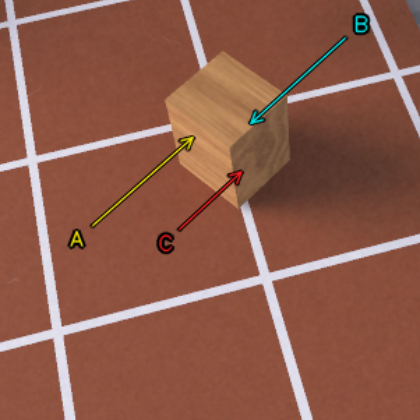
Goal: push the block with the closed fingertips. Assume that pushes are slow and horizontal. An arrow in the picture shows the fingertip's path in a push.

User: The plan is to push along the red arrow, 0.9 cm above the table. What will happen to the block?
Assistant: It slides, and turns counterclockwise by about 25° (seen from above).
